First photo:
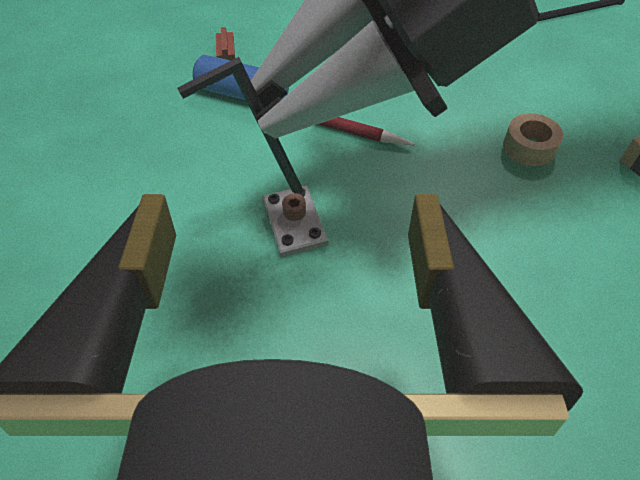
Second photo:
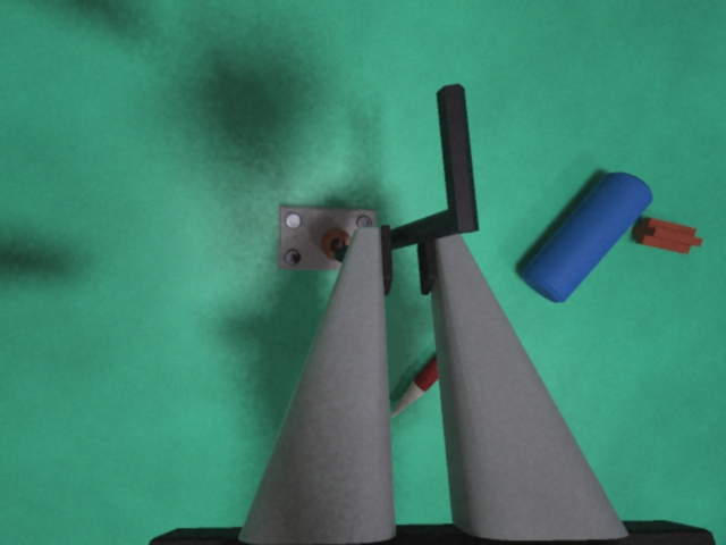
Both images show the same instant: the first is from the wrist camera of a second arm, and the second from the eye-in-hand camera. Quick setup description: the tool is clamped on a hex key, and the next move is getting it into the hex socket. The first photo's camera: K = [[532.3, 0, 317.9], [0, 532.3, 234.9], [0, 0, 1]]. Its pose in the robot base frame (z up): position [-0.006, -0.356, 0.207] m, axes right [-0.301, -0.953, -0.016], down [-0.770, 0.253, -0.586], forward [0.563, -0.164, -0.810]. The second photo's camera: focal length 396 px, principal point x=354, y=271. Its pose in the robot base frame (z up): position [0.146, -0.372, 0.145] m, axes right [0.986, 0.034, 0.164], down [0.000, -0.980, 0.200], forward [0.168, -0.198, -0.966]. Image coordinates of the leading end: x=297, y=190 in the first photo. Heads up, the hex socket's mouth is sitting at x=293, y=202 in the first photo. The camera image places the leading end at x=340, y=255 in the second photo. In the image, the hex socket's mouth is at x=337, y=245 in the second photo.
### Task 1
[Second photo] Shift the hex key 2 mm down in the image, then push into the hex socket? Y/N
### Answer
No. That move goes the wrong way. Swing the hex key's rear end 12.3 deg left and 14.5 deg down in the image, pivoting on its leading end. Twist it 4.1 deg clockwise, as seen from its rear end. Shift the hex key 2 mm up in the image. Then guide it straight in.
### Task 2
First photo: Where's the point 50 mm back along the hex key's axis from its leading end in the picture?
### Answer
x=257, y=109
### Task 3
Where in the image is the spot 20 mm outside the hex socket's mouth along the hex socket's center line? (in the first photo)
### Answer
x=291, y=176
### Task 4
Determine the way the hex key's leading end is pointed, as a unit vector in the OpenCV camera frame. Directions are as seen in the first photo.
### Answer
[0.32, 0.65, 0.69]
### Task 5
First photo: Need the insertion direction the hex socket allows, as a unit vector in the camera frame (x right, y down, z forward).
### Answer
[0.02, 0.59, 0.81]
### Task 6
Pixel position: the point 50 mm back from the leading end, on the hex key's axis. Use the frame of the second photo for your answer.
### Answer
x=407, y=235
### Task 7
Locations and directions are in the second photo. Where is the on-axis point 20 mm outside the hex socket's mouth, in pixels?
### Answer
x=345, y=253
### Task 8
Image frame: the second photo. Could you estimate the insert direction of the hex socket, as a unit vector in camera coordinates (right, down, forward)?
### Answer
[-0.16, -0.20, 0.97]
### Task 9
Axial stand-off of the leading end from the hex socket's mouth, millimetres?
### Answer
9 mm
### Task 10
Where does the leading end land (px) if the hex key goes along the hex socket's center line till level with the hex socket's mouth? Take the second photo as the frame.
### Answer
x=337, y=251
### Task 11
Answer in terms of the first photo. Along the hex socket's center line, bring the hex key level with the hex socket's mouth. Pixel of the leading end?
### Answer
x=298, y=201
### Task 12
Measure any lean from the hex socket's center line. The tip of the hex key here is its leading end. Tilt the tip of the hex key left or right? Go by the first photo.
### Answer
Left
